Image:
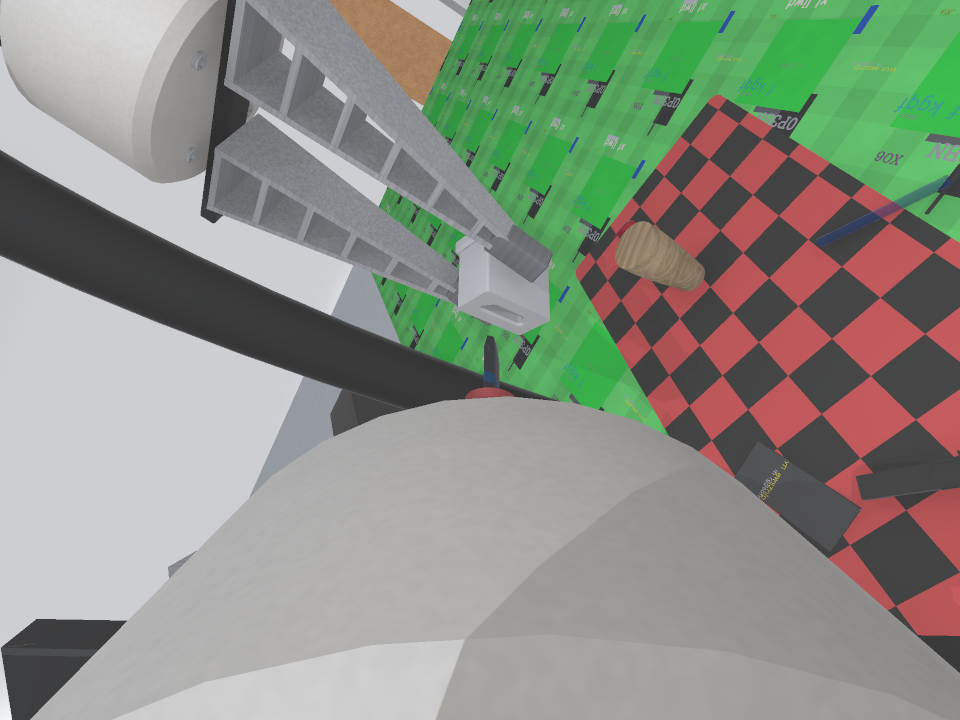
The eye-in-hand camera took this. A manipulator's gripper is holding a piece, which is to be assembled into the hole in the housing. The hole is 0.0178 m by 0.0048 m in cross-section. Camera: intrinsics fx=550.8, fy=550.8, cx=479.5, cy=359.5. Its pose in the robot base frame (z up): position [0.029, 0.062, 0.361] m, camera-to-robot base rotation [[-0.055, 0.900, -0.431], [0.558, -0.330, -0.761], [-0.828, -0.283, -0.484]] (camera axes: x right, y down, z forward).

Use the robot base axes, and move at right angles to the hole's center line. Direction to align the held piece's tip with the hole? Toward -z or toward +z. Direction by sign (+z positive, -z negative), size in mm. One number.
-5.3
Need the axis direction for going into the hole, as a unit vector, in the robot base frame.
[-1.00, 0.00, 0.05]
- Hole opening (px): [504, 314]
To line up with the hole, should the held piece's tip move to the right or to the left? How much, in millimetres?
Right, 3.9 mm
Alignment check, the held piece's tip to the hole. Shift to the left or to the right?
Right
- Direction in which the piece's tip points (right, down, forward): [0.01, -0.91, 0.41]
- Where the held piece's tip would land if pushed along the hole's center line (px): [492, 309]
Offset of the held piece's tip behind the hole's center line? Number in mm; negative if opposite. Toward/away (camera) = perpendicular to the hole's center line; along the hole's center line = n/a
-3.6
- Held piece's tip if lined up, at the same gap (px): [504, 347]
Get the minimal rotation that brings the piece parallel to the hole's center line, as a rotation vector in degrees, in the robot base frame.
[0, 0, 0]
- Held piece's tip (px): [492, 342]
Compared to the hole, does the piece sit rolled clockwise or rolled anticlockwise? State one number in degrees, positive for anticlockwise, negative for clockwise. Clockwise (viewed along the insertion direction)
-40
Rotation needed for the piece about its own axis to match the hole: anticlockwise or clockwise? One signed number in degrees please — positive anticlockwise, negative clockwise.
40
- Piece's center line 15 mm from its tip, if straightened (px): [492, 386]
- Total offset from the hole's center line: 5.3 mm
